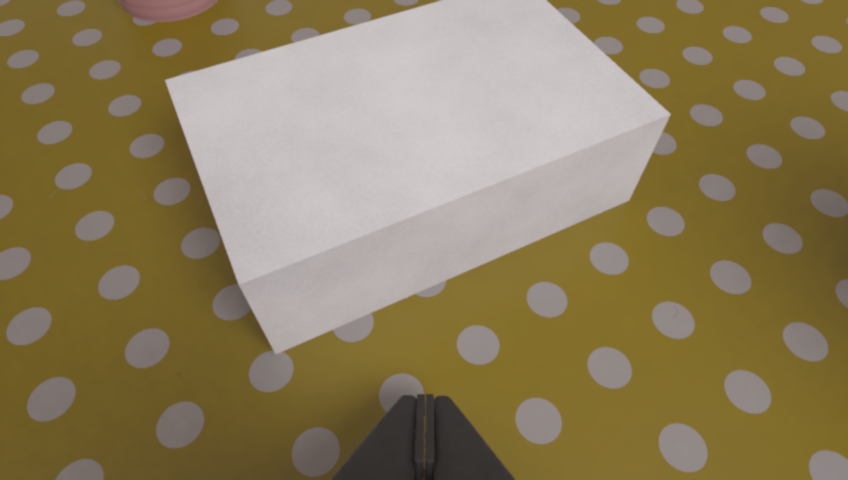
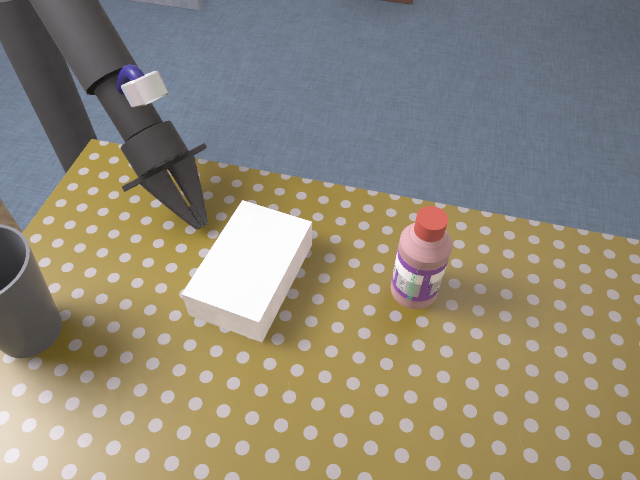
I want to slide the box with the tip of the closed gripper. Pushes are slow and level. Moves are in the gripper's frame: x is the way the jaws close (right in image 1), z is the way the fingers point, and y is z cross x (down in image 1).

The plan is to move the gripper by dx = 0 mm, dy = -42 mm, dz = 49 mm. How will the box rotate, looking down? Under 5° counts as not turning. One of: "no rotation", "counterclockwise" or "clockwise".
no rotation

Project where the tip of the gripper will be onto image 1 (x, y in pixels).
(427, 213)

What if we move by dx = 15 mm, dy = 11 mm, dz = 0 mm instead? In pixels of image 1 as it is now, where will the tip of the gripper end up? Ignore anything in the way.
(482, 450)

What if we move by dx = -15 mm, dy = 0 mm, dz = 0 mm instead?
(366, 411)
